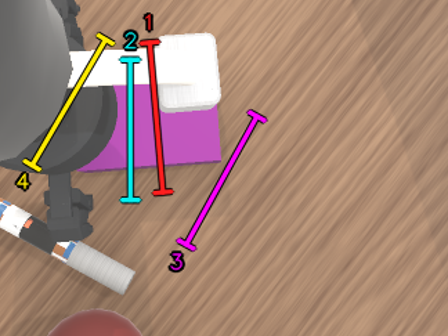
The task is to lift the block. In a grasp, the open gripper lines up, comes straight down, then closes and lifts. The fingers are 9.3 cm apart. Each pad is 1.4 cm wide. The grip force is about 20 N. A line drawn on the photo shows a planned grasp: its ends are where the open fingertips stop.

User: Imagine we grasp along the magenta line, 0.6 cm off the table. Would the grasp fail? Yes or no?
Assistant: Yes
